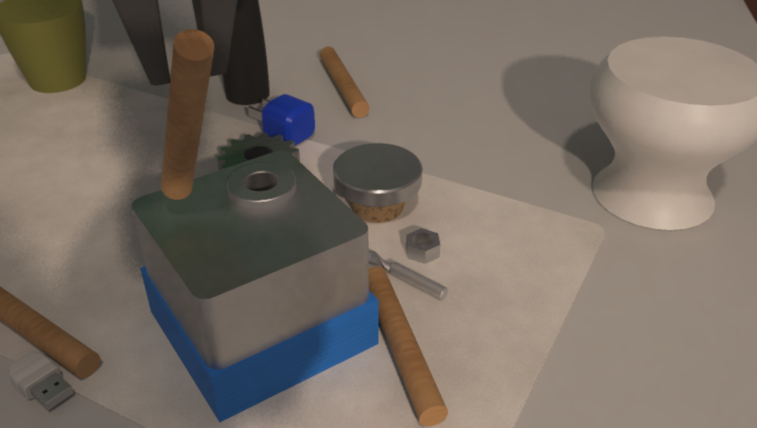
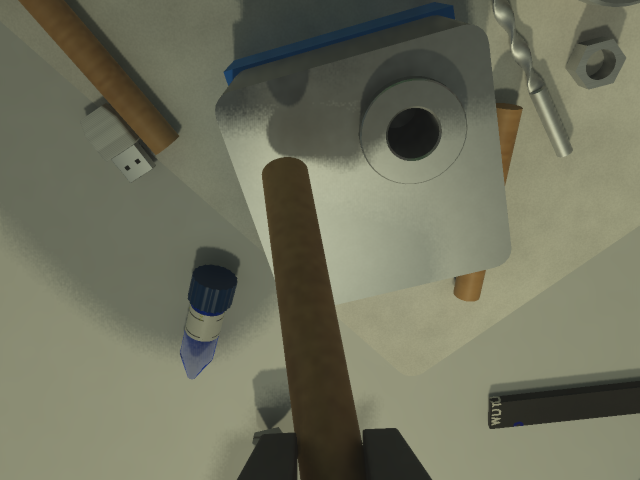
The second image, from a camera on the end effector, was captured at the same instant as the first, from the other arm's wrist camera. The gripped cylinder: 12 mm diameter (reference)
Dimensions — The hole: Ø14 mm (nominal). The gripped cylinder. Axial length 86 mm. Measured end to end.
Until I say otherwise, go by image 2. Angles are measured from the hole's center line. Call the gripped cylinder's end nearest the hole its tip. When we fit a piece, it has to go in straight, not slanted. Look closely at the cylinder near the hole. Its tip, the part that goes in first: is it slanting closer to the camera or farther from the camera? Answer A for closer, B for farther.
A
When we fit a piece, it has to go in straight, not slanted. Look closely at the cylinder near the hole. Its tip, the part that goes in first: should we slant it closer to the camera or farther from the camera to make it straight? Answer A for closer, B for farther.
B
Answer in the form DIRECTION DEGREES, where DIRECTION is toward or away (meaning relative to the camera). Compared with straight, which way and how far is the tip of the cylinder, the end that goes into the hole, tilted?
toward 28.7
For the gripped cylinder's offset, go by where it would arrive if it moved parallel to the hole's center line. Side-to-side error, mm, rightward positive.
-35 mm
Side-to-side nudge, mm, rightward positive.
35 mm
